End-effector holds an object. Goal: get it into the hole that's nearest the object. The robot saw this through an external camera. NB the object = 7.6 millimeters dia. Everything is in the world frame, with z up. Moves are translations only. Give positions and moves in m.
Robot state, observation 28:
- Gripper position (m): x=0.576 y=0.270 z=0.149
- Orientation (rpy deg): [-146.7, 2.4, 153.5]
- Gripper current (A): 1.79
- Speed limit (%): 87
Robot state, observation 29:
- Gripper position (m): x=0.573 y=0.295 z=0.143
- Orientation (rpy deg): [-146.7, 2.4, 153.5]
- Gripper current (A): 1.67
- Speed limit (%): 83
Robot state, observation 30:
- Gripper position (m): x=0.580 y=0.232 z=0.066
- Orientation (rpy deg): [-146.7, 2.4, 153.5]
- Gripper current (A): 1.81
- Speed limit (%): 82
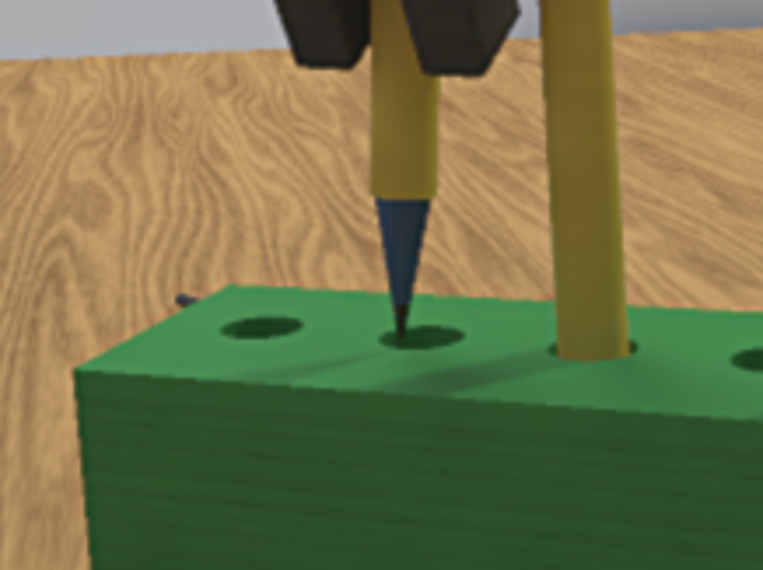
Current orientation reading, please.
[-146.7, 2.4, 153.5]
